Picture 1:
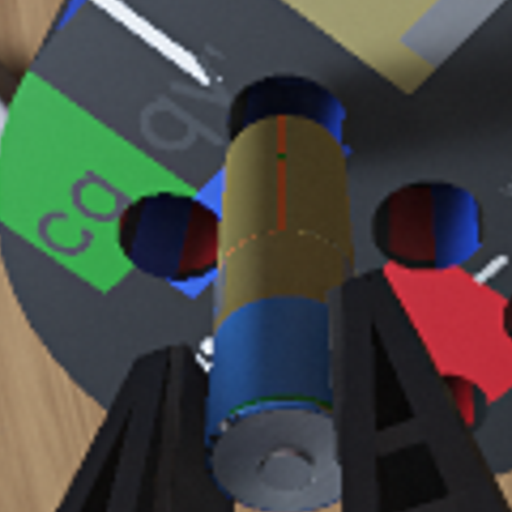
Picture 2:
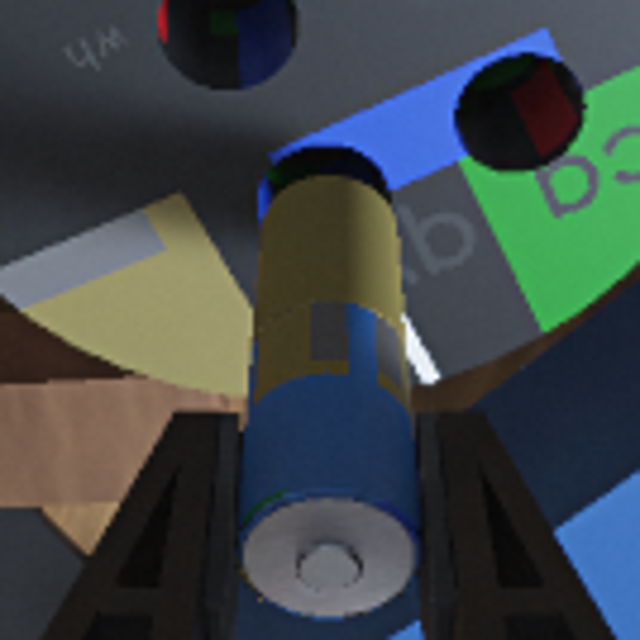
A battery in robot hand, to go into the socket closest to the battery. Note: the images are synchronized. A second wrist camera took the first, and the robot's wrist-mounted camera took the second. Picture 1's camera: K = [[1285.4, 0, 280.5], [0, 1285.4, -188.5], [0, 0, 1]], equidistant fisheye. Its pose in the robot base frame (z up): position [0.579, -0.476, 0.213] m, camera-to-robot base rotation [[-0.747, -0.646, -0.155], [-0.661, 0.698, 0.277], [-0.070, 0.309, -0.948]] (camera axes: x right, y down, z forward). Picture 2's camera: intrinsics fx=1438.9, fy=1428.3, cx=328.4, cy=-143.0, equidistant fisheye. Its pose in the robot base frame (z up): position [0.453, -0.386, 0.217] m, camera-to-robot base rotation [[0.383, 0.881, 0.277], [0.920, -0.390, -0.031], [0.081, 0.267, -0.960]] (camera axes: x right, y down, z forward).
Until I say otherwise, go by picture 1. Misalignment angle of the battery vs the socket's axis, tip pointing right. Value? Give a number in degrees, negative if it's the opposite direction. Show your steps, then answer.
Tip at (285, 166)
50 mm back along its center line: (287, 462)
If it were straight, that would be at (246, 476)
The difference has a component of 38.5 px right
At about 11.65 px/mm, that's 38.5 / 11.65 = 3.3 mm
Its tail end leans asin(3.3 / 50) = 4° that way, so its tip points left
So: -4
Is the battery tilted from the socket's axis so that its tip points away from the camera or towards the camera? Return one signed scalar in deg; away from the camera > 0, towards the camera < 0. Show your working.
If it were straight, the battery would be seen about 34° from end-on
It's seen about 32° from end-on
Its tail end leans 34 - 32 = 2° towards the camera, so its tip points away from the camera
So: 2
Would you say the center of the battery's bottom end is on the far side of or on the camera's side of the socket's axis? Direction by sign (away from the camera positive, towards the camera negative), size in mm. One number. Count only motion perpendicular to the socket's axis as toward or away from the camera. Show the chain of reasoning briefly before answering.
Picture 1: tip at (285, 166), socket at (286, 126)
Picture 2: tip at (328, 232), socket at (324, 202)
Let g be the gap along the axis, d the offset away from picture 1's camera, and s the offset to the right in picture 1
s ≈ 0.5 mm
In picture 1 it looks 4.7 mm out along the axis: 0.53 g + 0.85 d = 4.7
In picture 2 it looks 3.2 mm out along the axis: 0.5 g - 0.67 d - 0.55 s = 3.2
Solving: g = 7.8 mm, d = 0.7 mm
So: 0.7
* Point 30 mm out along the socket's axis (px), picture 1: (267, 277)
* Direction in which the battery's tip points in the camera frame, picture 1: [0.00, -0.27, 0.96]
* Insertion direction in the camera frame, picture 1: [0.07, -0.31, 0.95]
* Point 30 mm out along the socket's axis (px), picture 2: (349, 358)
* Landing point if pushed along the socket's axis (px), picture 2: (323, 196)
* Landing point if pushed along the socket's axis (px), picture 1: (289, 131)
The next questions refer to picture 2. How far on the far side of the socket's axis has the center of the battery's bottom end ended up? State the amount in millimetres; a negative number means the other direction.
-0.8
